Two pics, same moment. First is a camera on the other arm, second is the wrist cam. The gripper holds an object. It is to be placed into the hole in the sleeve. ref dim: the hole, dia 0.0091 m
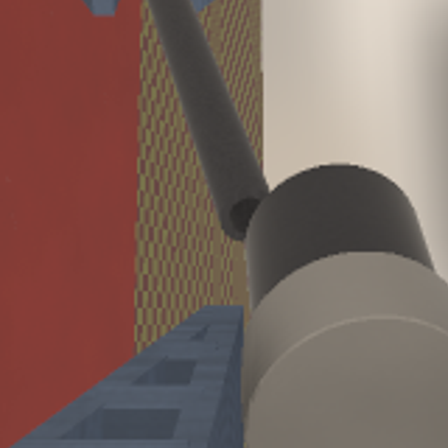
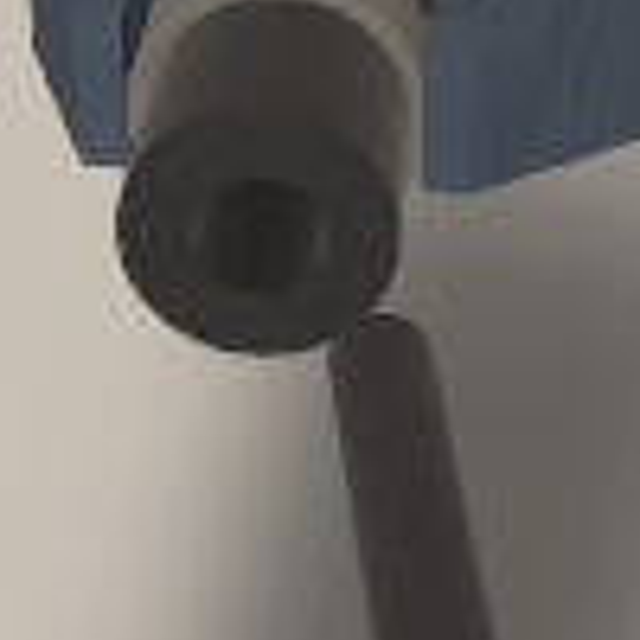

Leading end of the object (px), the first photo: (248,215)
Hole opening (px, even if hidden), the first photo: (332,241)
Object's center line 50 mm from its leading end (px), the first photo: (186,47)
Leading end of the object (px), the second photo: (380,359)
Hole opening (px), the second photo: (258,236)
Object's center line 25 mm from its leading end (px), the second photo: (421,573)
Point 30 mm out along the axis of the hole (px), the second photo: (216,471)
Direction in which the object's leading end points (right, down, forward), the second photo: [-0.21, -0.46, 0.86]
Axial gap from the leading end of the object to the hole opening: 11 mm
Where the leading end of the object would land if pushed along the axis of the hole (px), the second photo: (387,277)
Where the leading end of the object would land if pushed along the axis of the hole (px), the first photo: (253,271)
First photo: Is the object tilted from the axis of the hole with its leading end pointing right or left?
Right
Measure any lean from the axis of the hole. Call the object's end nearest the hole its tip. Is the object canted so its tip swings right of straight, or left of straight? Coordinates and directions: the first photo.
Right
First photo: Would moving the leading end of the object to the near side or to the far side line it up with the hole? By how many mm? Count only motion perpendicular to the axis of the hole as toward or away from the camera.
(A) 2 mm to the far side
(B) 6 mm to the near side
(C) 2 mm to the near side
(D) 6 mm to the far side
C
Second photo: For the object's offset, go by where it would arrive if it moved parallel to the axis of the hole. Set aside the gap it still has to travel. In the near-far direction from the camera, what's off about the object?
It's too far from the camera.
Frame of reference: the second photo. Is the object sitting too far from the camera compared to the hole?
Yes
